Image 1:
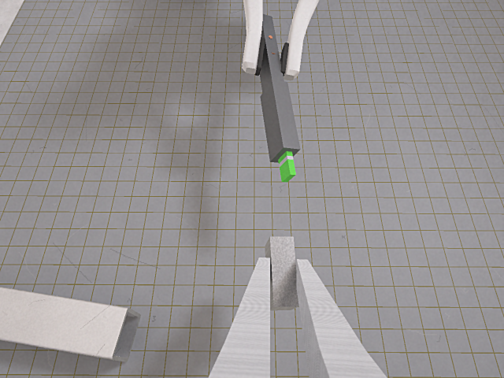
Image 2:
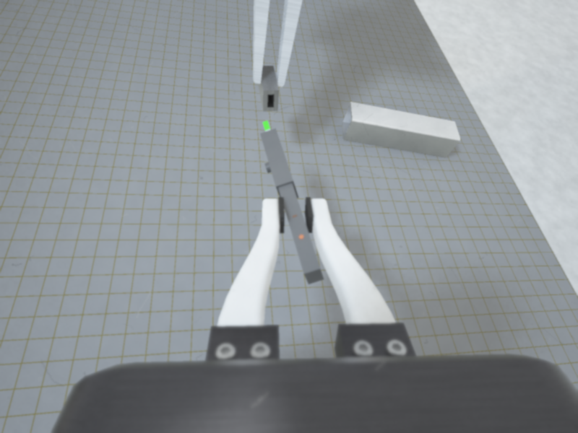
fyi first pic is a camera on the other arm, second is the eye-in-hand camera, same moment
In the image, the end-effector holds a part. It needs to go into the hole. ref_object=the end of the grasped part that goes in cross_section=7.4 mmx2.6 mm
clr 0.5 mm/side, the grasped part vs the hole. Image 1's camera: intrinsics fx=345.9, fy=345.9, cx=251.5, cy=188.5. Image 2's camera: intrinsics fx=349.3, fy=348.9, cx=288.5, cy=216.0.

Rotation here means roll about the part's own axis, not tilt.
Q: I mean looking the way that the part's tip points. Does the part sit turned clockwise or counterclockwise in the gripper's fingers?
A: counterclockwise
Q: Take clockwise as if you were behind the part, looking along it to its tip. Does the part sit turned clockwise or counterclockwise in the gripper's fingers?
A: counterclockwise
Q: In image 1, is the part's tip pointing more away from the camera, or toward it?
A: toward
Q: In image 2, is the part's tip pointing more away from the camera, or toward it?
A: away
